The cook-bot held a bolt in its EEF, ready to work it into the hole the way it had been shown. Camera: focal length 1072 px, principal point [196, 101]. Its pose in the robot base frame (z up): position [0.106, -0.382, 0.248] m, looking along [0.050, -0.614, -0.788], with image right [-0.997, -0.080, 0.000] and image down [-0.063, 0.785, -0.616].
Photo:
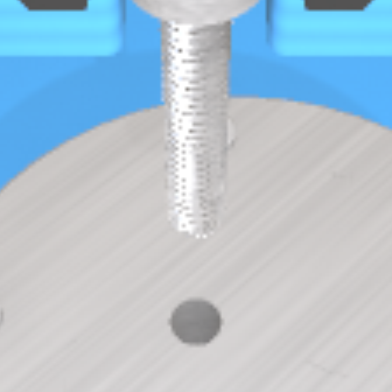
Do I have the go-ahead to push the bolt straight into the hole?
Yes. It's lined up and straight, so guide it straight in.

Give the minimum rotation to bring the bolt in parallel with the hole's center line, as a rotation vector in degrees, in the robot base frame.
[0, 0, 0]

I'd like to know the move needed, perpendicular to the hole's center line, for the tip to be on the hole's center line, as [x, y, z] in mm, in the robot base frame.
[0.0, 0.0, 0.0]

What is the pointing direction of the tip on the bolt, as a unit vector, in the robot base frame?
[0.00, 0.00, -1.00]

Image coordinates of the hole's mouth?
[195, 321]

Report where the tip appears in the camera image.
[195, 215]

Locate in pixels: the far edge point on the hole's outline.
[195, 298]

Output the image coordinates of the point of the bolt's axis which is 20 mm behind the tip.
[195, 95]

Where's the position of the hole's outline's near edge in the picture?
[195, 345]

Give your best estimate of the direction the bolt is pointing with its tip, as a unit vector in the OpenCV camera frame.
[0.00, 0.62, 0.79]

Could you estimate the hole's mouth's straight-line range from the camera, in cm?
13.3 cm

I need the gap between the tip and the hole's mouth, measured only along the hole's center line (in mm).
24.3

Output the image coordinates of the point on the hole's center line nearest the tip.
[195, 215]

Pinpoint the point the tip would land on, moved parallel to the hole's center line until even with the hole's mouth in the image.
[195, 321]
